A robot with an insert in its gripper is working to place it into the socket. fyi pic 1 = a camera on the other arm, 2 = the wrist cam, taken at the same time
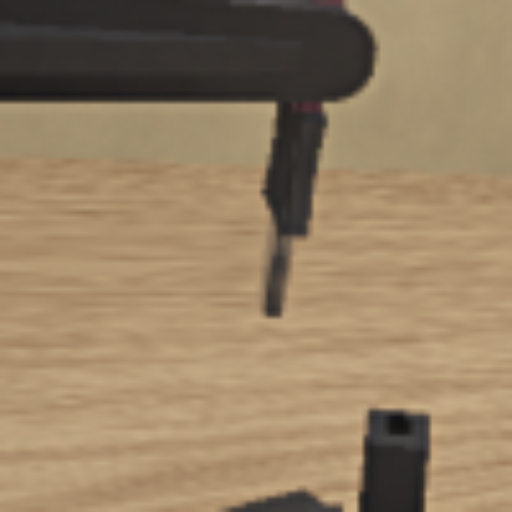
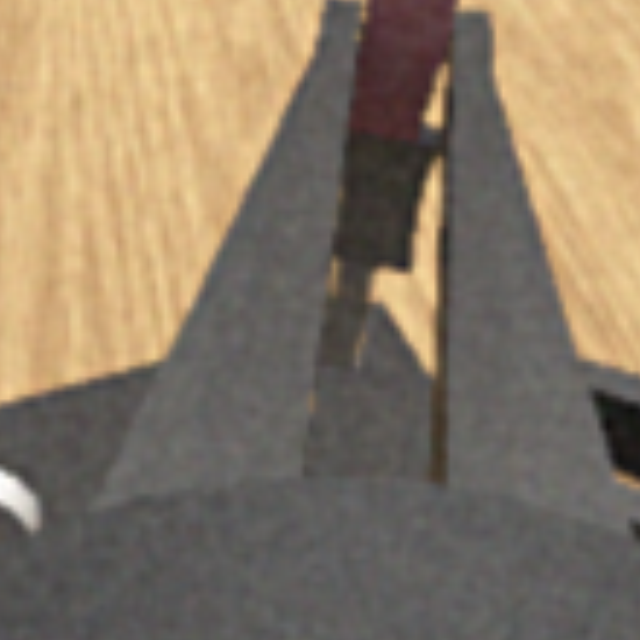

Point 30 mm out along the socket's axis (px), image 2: [518, 73]
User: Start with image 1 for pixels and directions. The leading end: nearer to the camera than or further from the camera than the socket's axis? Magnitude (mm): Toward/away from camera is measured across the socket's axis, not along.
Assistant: 13.3 mm further
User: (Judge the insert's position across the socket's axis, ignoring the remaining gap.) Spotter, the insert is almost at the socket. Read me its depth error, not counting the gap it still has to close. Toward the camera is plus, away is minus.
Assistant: -13.3 mm
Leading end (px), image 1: [270, 307]
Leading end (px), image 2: [334, 358]
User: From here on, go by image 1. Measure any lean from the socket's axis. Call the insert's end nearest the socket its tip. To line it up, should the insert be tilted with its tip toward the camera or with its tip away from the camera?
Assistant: Tilt it 11° with its tip toward the camera.
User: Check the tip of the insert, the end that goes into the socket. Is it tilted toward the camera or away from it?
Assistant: Away from it
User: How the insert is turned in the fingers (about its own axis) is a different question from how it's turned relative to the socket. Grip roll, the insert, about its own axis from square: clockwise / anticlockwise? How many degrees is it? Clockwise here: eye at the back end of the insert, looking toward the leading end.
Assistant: Hard to tell from this view: somewhere between 27 degrees clockwise and 5 degrees anticlockwise. I'd look again from closer, or from another side.
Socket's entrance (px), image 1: [398, 425]
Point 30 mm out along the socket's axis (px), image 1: [425, 136]
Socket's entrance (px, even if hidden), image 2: [519, 340]
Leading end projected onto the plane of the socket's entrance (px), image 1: [265, 366]
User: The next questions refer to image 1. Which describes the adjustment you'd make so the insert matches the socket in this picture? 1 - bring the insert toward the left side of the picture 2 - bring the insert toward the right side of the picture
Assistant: 2
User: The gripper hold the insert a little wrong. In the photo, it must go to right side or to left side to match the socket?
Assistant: Right side
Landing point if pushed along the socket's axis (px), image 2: [336, 419]
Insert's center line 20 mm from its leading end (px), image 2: [374, 172]
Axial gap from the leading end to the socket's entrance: 6.8 mm
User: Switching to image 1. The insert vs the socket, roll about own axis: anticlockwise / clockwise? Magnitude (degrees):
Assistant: Unclear from this view: probably between 5 degrees clockwise and 28 degrees anticlockwise. I'd look again from closer, or from another side.
